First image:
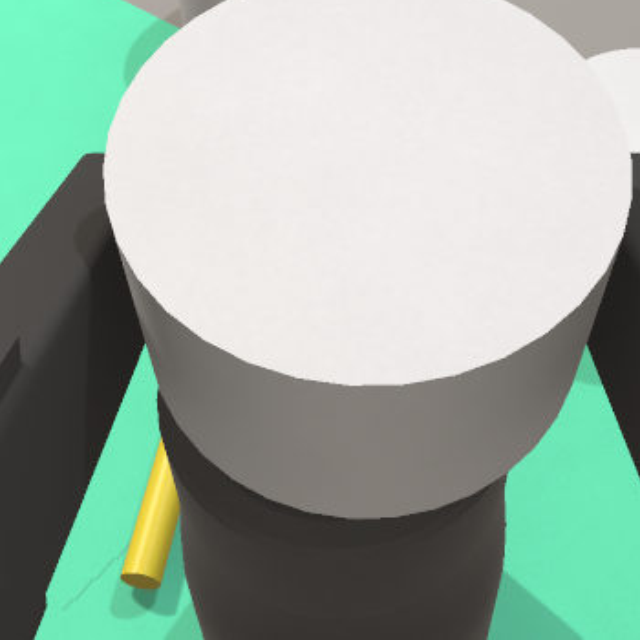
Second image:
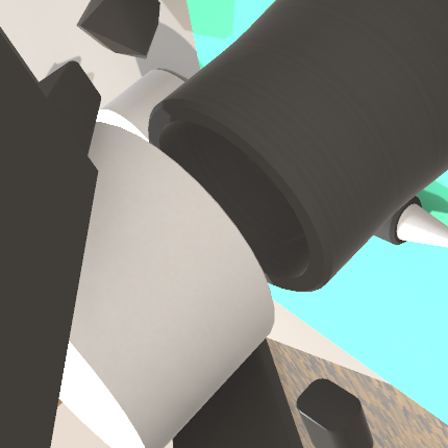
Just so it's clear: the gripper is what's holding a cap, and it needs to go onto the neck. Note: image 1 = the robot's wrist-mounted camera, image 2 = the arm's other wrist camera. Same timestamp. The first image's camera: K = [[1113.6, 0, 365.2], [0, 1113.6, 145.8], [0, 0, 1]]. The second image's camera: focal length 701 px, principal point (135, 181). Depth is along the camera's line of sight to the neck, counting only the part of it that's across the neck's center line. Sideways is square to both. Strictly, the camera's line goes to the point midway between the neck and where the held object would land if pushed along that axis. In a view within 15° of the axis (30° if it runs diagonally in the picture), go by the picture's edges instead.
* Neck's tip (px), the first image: (338, 378)
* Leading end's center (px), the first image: (364, 307)
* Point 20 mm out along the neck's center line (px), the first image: (335, 281)
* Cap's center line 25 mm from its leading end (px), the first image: (367, 172)
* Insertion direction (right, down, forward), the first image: [0.00, 0.67, 0.74]
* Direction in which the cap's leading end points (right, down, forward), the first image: [-0.01, 0.63, 0.78]
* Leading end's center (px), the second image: (164, 235)
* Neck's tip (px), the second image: (229, 202)
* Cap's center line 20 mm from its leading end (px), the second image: (80, 312)
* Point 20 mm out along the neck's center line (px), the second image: (150, 274)
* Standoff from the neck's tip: 13.5 mm
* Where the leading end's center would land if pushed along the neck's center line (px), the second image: (217, 188)
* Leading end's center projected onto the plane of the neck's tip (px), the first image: (364, 370)
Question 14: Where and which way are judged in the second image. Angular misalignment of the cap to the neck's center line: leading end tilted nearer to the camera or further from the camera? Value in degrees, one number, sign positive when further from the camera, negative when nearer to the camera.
4
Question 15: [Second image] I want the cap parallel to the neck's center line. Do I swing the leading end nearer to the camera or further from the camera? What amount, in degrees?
Nearer, 4 degrees
